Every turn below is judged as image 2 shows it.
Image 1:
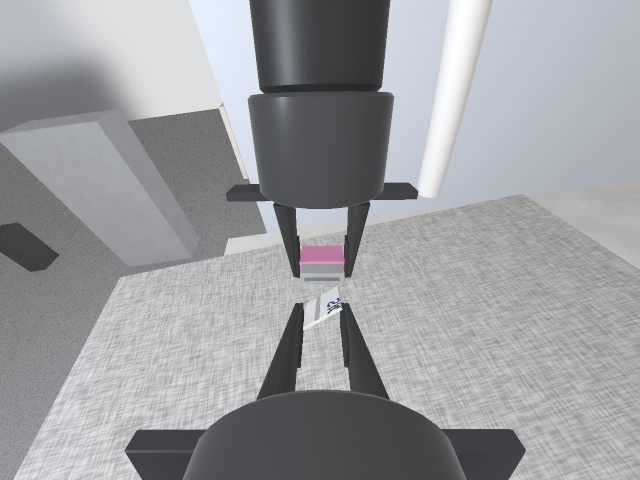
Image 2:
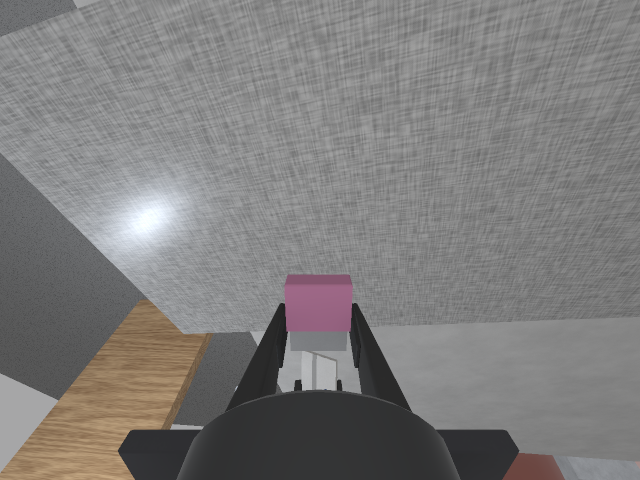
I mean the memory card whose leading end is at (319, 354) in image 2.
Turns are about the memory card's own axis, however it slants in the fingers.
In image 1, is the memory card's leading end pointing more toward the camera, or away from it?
away

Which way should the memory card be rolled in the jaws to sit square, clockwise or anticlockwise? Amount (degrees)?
anticlockwise, 30°

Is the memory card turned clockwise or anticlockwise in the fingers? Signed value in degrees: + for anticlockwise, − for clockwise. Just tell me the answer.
-30
